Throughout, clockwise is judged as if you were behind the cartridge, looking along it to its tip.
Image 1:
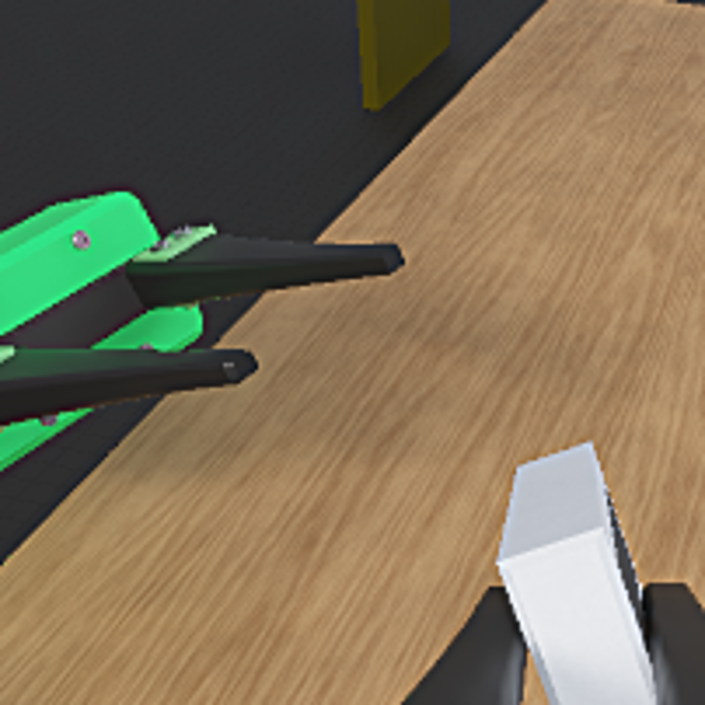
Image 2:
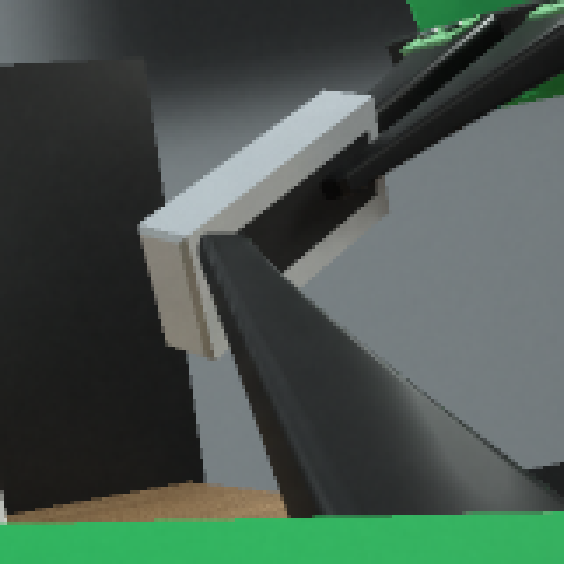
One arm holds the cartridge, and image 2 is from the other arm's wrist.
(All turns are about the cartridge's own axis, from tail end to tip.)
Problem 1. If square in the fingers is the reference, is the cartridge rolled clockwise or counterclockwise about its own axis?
counterclockwise
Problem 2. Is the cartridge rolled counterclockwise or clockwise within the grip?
counterclockwise
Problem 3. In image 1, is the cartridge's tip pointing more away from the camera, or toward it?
away
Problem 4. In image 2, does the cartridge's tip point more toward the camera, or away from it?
toward
